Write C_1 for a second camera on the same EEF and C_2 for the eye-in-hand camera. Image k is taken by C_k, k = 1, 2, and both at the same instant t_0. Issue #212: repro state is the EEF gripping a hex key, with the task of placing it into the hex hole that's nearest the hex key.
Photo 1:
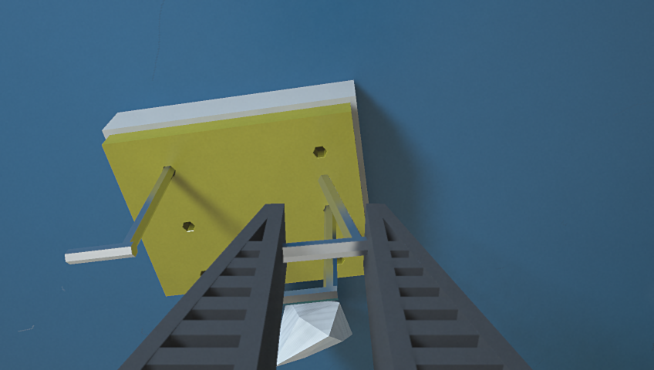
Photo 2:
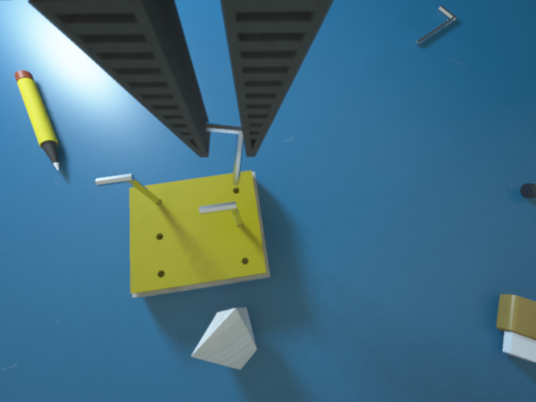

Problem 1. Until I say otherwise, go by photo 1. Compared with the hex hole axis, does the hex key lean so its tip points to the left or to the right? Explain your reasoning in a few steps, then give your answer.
Tip at [324, 180]
30 mm back along its center line: [345, 221]
If it were straight, that would be at [323, 247]
The difference has a component of 20.6 px to the right
At about 4.39 px/mm, that's 20.6 / 4.39 = 4.7 mm
Its back end leans asin(4.7 / 30) = 9° that way, so its tip points to the left
Answer: Left
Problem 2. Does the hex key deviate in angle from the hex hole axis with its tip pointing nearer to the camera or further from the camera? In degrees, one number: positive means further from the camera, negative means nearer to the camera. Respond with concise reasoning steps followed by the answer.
Tip at [324, 180]
30 mm back along its center line: [345, 221]
If it were straight, that would be at [323, 247]
The difference has a component of 23.3 px nearer to the camera
At about 3.51 px/mm, that's 23.3 / 3.51 = 6.6 mm
Its back end leans asin(6.6 / 30) = 13° that way, so its tip points further from the camera
Answer: 13
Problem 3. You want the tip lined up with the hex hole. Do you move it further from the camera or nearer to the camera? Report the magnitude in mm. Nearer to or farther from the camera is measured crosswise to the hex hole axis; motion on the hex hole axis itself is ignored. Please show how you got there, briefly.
Photo 1: tip at [324, 180], hex hole at [320, 152]
Photo 2: tip at [235, 183], hex hole at [236, 190]
Let g be the gap along the axis, d the offset away from photo 1's camera, and s the offset to the right in photo 1
s ≈ 1.4 mm
In photo 1 it looks 7.7 mm out along the axis: 0.47 g + 0.88 d - 0.01 s = 7.7
In photo 2 it looks 3.7 mm out along the axis: 0.35 g - 0.88 d - 0.32 s = 3.7
Solving: g = 14.5 mm, d = 1.0 mm
Answer: 1.0 mm nearer
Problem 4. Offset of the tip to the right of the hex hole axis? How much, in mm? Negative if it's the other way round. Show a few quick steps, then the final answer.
Tip at [324, 180], hex hole at [320, 152]
Gap along the axis ≈ 14.5 mm
Pushed straight in, it lands at [324, 155]
Its miss has a component of 4.5 px to the right
Scale that way ≈ 3.28 px/mm
Offset = 4.5 / 3.28 = 1.4 mm
Answer: 1.4
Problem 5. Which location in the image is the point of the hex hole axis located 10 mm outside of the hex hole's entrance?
[319, 168]
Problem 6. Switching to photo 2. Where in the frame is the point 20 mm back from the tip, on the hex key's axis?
[237, 162]
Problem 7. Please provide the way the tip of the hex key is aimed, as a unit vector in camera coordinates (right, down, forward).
[-0.15, 0.50, 0.85]
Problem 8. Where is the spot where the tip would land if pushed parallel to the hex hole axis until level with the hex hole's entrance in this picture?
[238, 192]
